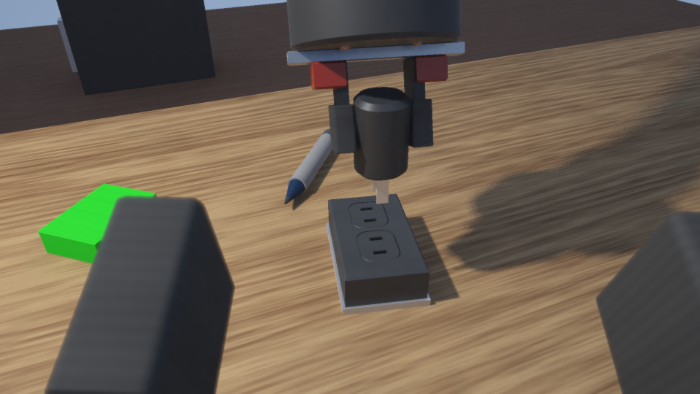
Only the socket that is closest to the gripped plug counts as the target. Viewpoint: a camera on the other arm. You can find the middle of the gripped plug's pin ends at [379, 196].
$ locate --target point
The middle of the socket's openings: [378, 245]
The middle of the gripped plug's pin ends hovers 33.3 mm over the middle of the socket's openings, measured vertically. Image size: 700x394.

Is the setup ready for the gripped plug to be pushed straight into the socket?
Yes. It's lined up and straight, so slide it straight in.
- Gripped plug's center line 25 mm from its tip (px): [380, 156]
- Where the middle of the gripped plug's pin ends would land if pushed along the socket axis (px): [378, 244]
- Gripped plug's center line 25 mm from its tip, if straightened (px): [381, 156]
